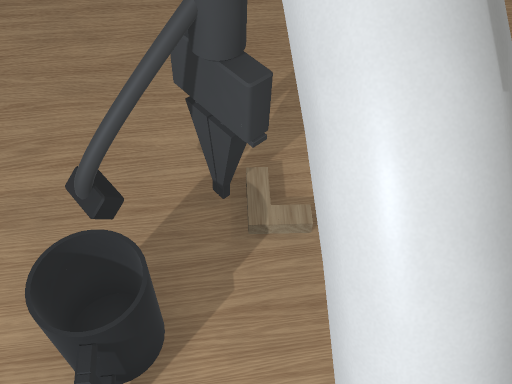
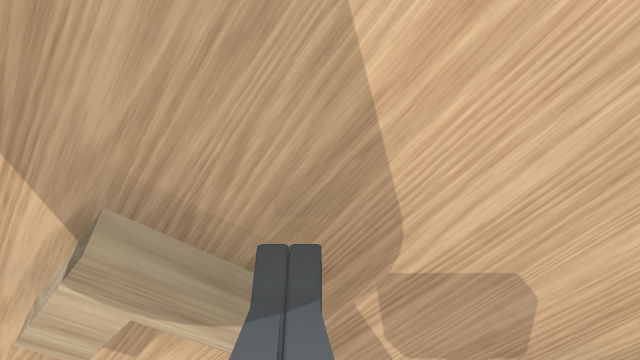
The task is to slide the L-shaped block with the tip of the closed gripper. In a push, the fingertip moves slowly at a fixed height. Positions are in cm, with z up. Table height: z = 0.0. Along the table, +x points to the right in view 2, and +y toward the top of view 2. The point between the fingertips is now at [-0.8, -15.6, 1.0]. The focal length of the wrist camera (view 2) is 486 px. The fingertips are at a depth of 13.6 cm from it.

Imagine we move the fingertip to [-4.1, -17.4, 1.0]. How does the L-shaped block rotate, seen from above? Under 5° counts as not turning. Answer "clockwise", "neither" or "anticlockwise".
neither
